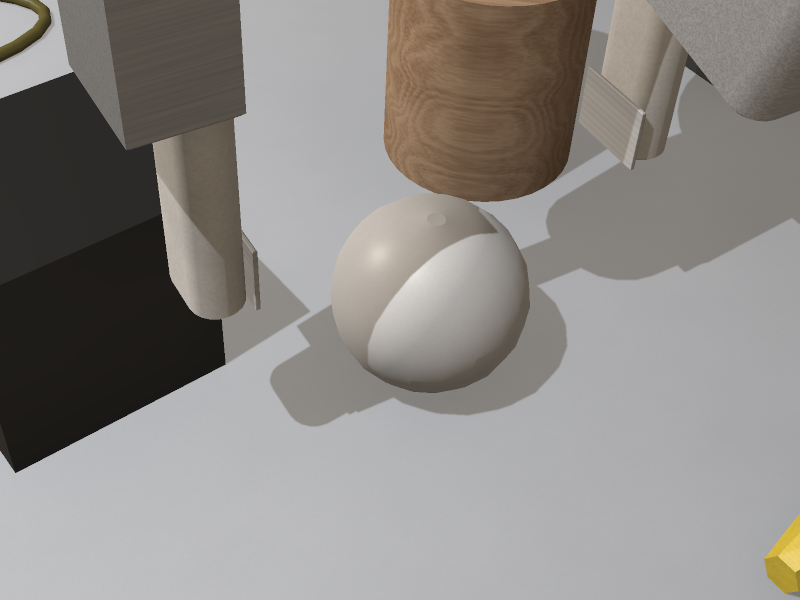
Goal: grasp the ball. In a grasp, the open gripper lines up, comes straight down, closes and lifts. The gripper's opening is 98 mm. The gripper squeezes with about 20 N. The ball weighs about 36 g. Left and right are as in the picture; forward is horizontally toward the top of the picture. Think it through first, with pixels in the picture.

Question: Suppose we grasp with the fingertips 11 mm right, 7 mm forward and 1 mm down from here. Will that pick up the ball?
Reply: Open fingertips: (291, 259) and (642, 132)
Their height above the table: 51 mm
Way in: clear.
Between the pads: nothing. They close 2 mm short of it.
Answer: No.
